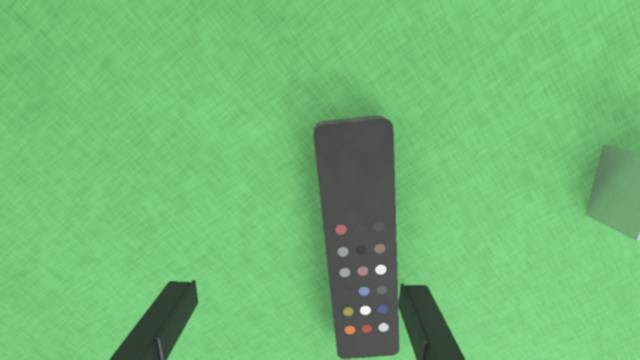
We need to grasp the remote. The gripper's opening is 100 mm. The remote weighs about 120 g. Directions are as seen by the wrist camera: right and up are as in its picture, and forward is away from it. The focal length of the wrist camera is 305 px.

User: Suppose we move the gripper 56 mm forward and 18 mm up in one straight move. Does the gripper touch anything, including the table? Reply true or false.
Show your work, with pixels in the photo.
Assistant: Path of the gripper's tip: (298, 292) to (304, 235)
Height above the table: 67 mm to 8 mm
After 49 mm, a finger hits the remote at (396, 237).
Answer: true
